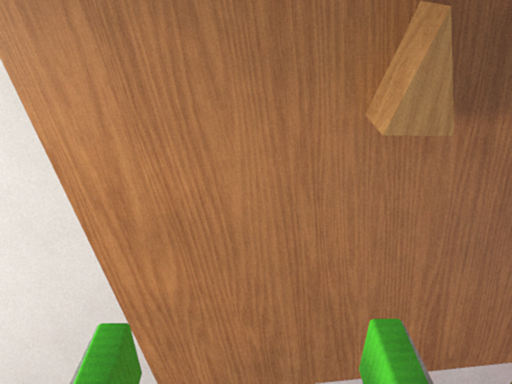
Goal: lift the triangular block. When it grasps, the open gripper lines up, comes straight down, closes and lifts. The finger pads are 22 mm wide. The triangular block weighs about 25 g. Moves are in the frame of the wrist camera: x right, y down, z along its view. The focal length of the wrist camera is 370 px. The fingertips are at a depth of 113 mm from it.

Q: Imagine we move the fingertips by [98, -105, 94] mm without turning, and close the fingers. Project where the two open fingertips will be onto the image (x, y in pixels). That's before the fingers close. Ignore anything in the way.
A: [367, 88] and [489, 87]

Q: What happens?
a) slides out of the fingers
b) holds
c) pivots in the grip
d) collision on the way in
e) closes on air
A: b

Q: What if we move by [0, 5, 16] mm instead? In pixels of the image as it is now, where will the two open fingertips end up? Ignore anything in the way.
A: [151, 344] and [350, 341]

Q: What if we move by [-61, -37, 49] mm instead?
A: [32, 217] and [191, 215]

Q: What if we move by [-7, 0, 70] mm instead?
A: [168, 287] and [308, 285]

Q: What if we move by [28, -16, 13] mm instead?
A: [231, 285] and [434, 282]

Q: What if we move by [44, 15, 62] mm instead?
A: [273, 325] and [418, 322]
